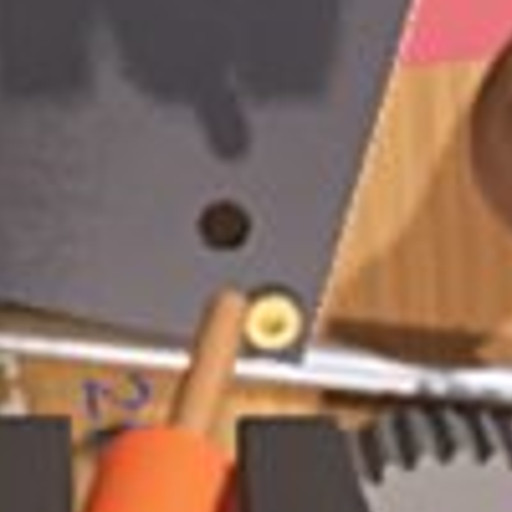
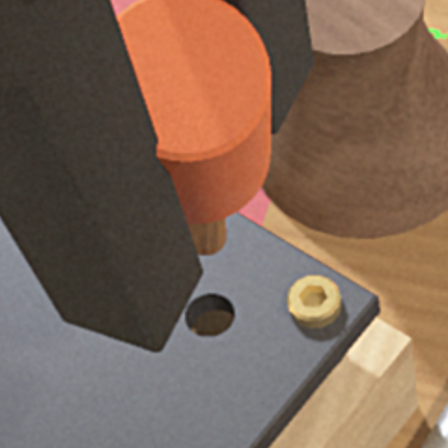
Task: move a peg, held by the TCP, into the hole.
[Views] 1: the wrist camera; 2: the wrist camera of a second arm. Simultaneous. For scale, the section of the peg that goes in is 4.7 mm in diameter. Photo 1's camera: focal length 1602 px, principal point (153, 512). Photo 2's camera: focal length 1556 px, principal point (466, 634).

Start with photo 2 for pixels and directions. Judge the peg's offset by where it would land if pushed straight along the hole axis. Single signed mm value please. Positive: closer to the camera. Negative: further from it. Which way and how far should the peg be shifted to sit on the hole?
-2.1
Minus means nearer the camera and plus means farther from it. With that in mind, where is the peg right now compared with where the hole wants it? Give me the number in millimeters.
-2.1 mm
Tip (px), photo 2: (205, 234)
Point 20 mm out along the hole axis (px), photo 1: (231, 289)
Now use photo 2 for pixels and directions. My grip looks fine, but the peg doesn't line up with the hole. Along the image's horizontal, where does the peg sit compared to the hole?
To the right of it.
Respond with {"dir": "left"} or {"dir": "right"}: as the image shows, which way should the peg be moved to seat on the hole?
{"dir": "left"}
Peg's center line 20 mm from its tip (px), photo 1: (188, 431)
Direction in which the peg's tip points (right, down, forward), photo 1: [0.23, -0.68, 0.70]
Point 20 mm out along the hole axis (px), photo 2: (176, 215)
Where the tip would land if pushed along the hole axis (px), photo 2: (233, 323)
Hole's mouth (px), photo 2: (209, 315)
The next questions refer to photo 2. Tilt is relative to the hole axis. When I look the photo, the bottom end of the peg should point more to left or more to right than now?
right
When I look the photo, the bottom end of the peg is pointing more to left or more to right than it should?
left
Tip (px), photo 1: (229, 310)
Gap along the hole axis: 18.2 mm
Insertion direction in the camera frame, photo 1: [0.00, -0.49, 0.87]
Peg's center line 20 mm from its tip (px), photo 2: (197, 175)
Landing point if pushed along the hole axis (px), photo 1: (222, 252)
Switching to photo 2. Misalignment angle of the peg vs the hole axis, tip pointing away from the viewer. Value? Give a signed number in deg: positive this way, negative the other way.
20.1
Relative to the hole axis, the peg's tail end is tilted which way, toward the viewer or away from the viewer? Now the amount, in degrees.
20.1 degrees toward
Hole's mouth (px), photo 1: (224, 226)
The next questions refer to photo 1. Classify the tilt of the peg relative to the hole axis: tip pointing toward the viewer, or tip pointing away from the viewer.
Toward
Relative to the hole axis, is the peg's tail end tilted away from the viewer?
Yes
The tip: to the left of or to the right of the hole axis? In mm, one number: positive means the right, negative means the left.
-0.5
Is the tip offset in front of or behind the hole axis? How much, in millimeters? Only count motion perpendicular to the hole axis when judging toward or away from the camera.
3.1 mm behind
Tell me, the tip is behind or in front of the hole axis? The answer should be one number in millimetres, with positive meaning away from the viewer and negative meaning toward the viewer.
3.1
